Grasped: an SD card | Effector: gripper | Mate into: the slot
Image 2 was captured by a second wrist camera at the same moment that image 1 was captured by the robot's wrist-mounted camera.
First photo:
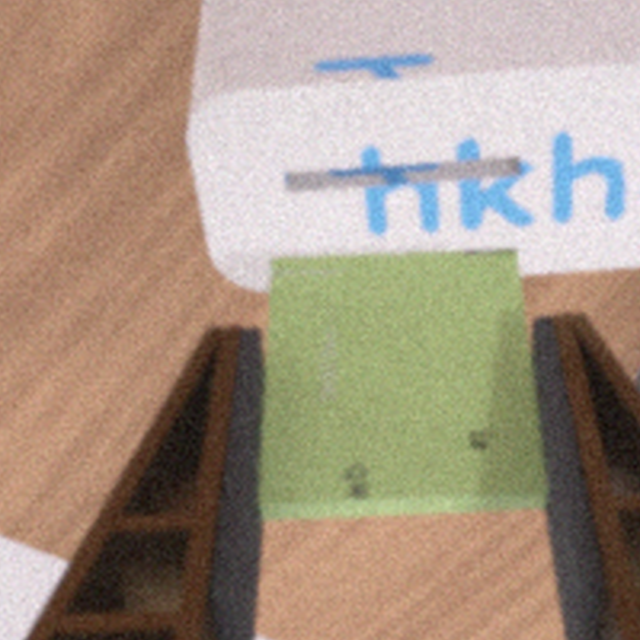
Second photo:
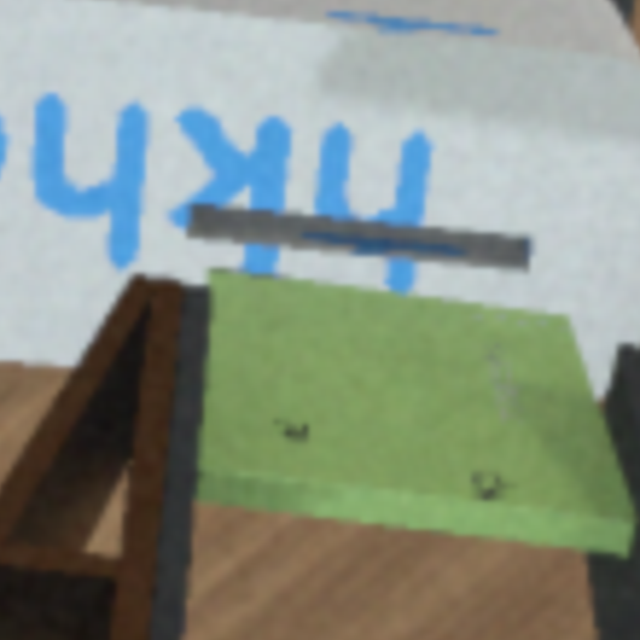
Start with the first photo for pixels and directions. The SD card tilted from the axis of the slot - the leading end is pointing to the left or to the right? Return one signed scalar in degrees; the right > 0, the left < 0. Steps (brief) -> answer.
Leading end at (394,259)
30 mm back along its center line: (403,490)
If it were straight, that would be at (403,490)
The difference has a component of 0.0 px to the left
At about 11.84 px/mm, that's 0.0 / 11.84 = 0.0 mm
Its tail end leans asin(0.0 / 30) = 0° that way
Answer: 0
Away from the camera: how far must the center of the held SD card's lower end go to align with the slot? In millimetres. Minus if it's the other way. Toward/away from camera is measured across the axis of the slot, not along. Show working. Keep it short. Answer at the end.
The first photo: leading end at (394,259), slot at (403,174)
The second photo: leading end at (387,304), slot at (361,237)
Let g be the gap along the axis, d the offset away from the first photo's camera, and s the offset to the right in the first photo
s ≈ -1.2 mm
In the first photo it looks 8.3 mm out along the axis: 0.61 g + 0.79 d = 8.3
In the second photo it looks 4.6 mm out along the axis: 0.32 g - 0.91 d - 0.25 s = 4.6
Solving: g = 13.6 mm, d = 0.0 mm
Answer: 0.0
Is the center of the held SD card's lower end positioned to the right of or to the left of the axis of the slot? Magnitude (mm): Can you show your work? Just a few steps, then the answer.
Leading end at (394,259), slot at (403,174)
Gap along the axis ≈ 13.4 mm
Pushed straight in, it lands at (391,175)
Its miss has a component of 11.6 px to the left
Scale that way ≈ 9.61 px/mm
Offset = 11.6 / 9.61 = 1.2 mm
Answer: Left, 1.2 mm
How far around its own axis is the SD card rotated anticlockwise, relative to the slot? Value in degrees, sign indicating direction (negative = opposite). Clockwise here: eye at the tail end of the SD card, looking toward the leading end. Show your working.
Across its leading end, its midline runs from (272,264) to (516,255)
Matched to the slot, that would run from (272,268) to (516,251)
So it's rolled about 2° clockwise
Answer: -2
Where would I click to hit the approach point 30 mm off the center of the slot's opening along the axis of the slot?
(412,377)
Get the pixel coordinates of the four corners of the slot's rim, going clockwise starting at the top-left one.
(283,172), (520,156), (521,176), (286,192)
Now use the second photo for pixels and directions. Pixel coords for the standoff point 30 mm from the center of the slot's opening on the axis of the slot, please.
(381,400)
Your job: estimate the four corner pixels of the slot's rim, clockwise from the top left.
(189,202), (533,237), (528,272), (186,238)
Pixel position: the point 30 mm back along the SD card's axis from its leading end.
(415,497)
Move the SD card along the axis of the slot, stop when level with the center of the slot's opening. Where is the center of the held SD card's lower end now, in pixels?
(377,238)
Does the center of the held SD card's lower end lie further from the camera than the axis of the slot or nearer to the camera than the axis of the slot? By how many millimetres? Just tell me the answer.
Further, 0.3 mm
